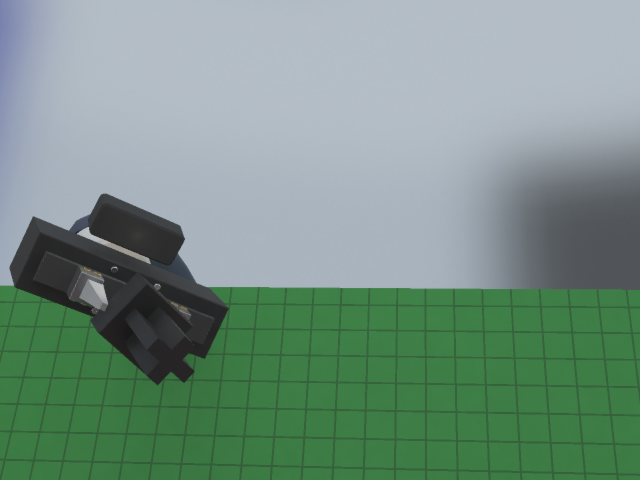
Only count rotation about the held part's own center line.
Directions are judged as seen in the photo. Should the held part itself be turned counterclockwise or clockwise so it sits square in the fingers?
counterclockwise

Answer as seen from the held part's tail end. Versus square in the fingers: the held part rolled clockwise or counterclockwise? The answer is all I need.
counterclockwise
